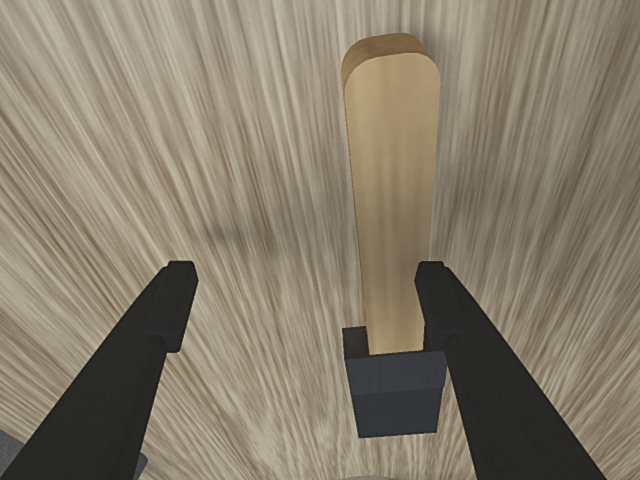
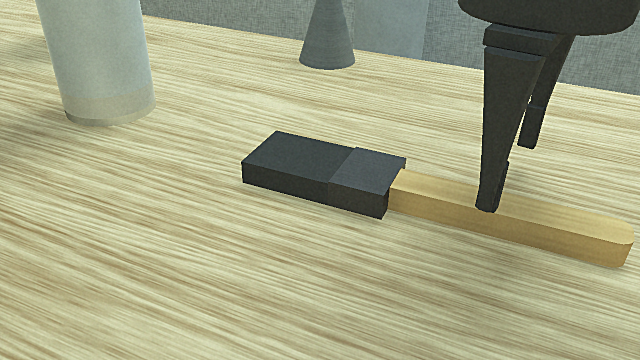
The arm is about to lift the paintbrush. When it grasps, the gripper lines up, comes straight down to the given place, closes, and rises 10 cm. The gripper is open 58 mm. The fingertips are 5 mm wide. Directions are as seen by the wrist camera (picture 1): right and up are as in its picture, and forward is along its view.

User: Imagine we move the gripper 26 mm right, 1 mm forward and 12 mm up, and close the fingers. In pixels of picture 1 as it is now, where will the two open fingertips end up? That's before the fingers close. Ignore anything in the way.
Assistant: (294, 226) and (509, 227)

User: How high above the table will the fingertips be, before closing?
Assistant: 6 mm

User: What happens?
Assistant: It's held firmly, and lifts cleanly.
